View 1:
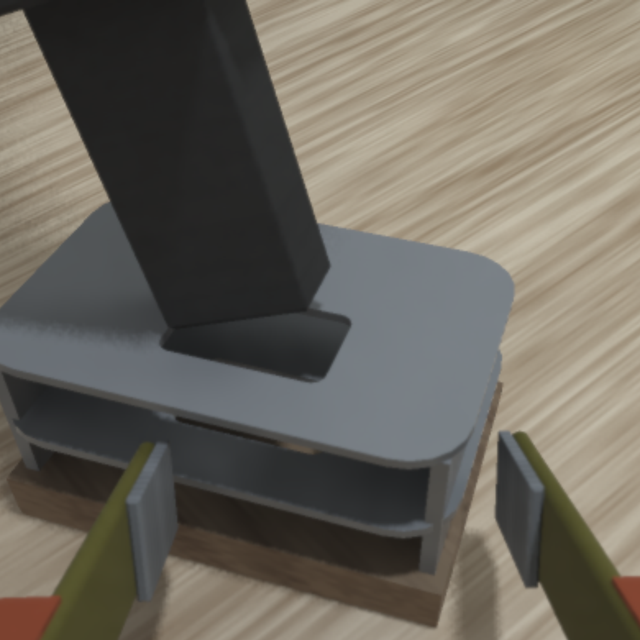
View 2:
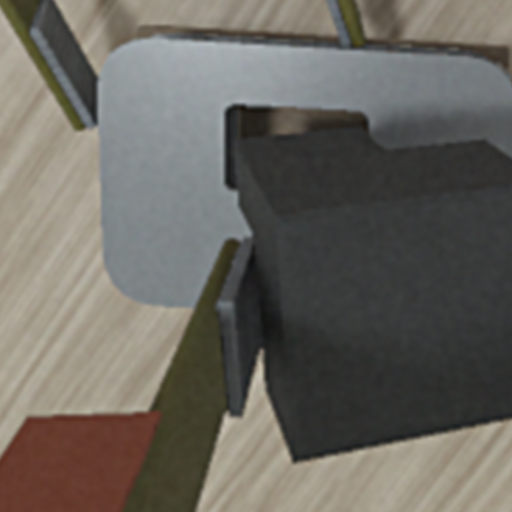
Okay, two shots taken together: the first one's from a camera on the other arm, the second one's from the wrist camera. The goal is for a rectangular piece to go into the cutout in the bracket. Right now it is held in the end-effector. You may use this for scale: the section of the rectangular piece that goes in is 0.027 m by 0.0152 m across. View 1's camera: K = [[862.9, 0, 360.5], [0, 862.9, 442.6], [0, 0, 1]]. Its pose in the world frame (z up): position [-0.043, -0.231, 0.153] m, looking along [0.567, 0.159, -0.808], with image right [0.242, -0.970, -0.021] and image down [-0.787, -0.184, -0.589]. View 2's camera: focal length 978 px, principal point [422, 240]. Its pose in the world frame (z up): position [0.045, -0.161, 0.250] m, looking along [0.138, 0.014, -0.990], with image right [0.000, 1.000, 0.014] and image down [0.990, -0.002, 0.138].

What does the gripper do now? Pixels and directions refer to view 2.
Tilt the rectangular piece's rear end 18.6° left and 6.3° toward the top of the picture, pivoting on its tip. Roll it 5.0° clockwise, as seen from its rear end. Shift the rectangular piece 2.3 mm toward the top of the picture. Then slide it straight in.
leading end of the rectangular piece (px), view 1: [251, 301]
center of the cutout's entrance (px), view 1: [256, 332]
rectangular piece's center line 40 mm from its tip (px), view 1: [161, 67]
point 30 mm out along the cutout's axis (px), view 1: [242, 179]
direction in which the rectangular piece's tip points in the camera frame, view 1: [0.27, 0.78, 0.56]
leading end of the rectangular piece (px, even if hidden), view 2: [299, 166]
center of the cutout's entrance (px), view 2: [295, 151]
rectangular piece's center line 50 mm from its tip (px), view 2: [365, 254]
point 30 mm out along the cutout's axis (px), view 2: [276, 180]
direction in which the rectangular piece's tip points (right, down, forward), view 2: [-0.33, -0.35, 0.88]
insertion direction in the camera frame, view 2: [-0.01, -0.26, 0.96]
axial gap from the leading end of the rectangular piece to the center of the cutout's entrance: 4.8 mm
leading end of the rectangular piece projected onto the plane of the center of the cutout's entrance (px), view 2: [302, 162]
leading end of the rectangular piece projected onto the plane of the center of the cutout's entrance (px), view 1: [253, 323]
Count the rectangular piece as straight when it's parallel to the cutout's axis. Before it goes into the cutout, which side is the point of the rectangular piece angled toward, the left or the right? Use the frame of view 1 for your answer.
It's angled toward the right.
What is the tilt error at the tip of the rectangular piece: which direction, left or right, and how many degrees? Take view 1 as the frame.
Right, 14.8°
